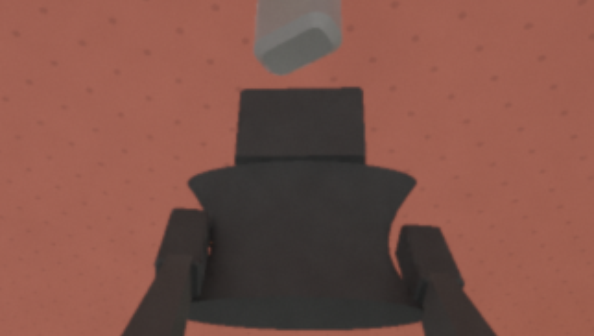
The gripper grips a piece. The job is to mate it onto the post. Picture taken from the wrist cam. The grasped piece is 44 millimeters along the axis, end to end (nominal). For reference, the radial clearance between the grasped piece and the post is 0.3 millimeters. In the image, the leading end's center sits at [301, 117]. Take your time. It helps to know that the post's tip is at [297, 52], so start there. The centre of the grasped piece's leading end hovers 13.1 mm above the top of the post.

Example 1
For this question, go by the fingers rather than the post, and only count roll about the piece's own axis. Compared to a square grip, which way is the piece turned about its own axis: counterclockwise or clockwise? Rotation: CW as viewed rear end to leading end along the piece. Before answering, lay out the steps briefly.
Across its leading end, its midline runs from [243, 118] to [360, 116]
Square in the fingers, that would run from [243, 113] to [359, 121]
So it's rolled about 6° counterclockwise
Final answer: Counterclockwise
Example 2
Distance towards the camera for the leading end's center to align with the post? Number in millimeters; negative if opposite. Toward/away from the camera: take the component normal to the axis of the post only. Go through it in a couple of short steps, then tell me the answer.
Leading end at [301, 117], post at [297, 52]
Gap along the axis ≈ 13.1 mm
Pushed straight on, it lands at [302, 71]
Its miss has a component of 19.4 px farther from the camera
Scale that way ≈ 3.74 px/mm
Offset = 19.4 / 3.74 = 5.2 mm
Final answer: 5.2
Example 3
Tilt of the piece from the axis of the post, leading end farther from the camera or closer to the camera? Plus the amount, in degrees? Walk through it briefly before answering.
If it were straight, the piece would be seen about 47° from end-on
It's seen about 47° from end-on
Its rear end leans 47 - 47 = 0°
Final answer: 0°
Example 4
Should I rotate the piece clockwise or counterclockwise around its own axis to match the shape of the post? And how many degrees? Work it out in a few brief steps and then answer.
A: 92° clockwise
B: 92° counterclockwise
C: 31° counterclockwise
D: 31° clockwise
Across its leading end, its midline runs from [243, 118] to [360, 116]
Matched to the post, that would run from [253, 138] to [354, 94]
So it's rolled about 31° clockwise
Final answer: C
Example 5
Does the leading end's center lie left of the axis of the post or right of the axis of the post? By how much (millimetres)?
Right, 1.1 mm
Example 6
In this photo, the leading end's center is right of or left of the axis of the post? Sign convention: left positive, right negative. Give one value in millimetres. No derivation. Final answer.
-1.1
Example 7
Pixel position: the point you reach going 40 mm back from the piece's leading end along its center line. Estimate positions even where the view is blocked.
[298, 292]
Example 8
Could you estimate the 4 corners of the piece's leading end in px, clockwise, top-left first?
[239, 87], [363, 85], [357, 144], [247, 145]
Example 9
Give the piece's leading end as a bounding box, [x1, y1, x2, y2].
[239, 85, 363, 145]
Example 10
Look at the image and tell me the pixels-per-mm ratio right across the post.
4.8
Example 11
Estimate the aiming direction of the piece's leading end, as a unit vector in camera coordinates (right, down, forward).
[0.05, -0.88, 0.48]
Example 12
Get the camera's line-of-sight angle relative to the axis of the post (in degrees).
41°
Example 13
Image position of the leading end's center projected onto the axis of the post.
[295, 98]
